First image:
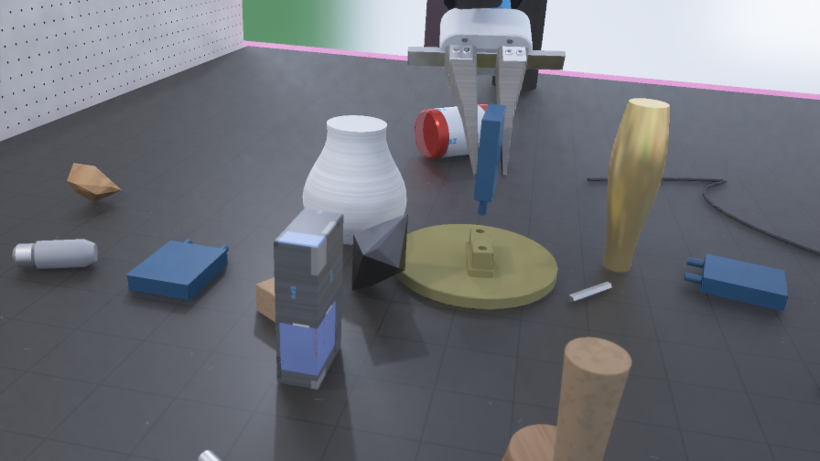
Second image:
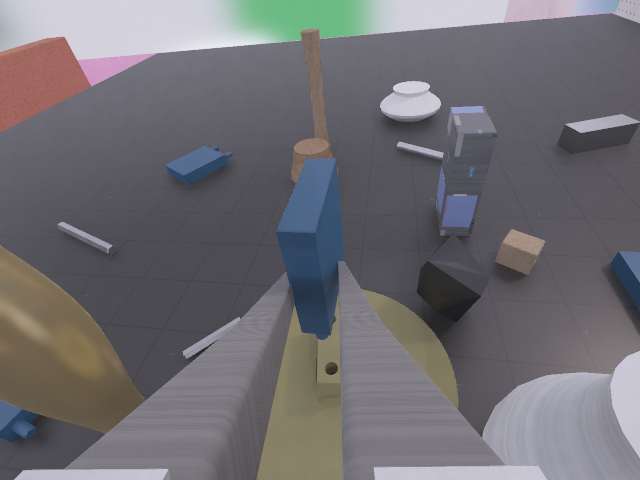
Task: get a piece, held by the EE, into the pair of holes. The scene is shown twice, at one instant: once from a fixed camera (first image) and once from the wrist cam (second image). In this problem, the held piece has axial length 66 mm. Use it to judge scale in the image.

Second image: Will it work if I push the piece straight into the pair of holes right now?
No. Twist the piece 10 deg anticlockwise, as seen from its top. Move the piece 1.1 mm to the left and 2.0 mm nearer to the camera. Then guide it straight in.

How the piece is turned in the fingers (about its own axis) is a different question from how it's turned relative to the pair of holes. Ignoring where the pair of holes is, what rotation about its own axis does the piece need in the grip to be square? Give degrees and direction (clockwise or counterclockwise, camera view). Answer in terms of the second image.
10° counterclockwise

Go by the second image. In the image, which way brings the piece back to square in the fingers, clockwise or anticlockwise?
anticlockwise
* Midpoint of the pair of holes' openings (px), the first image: (481, 239)
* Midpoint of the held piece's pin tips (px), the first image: (484, 206)
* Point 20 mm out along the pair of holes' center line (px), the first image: (484, 213)
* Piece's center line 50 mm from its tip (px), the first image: (491, 135)
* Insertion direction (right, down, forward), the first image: [-0.06, 0.91, 0.41]
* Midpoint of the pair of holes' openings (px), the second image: (330, 342)
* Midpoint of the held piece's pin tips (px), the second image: (327, 308)
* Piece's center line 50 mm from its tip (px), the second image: (315, 225)
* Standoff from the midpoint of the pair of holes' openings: 25.8 mm
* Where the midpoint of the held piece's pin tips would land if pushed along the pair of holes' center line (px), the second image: (332, 338)
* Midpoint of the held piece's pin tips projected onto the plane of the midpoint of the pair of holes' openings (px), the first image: (480, 240)
